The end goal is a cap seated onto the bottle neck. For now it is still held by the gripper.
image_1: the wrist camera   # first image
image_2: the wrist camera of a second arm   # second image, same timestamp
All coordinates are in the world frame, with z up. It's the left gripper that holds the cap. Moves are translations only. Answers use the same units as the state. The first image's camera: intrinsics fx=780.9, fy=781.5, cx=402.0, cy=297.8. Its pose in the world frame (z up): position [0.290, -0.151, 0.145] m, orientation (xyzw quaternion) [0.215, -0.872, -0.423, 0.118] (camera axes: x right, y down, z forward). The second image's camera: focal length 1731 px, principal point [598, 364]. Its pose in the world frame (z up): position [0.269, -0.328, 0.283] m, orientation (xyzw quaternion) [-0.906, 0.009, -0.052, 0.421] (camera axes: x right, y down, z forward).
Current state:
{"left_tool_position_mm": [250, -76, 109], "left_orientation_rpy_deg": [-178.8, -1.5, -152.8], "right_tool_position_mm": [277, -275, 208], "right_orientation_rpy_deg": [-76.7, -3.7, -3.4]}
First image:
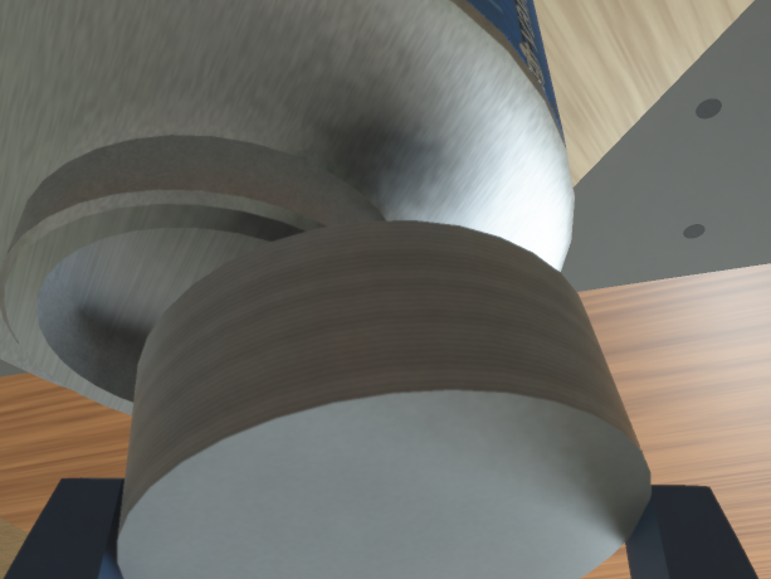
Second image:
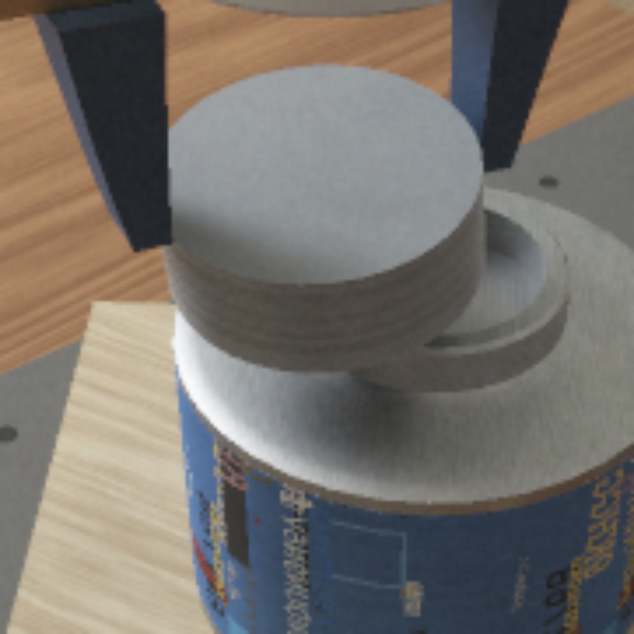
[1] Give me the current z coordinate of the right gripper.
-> 208
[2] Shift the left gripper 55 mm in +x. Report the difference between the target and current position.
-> [55, 0, 0]
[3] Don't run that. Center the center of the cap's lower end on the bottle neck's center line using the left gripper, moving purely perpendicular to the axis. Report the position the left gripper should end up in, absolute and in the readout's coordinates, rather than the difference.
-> [269, -68, 109]
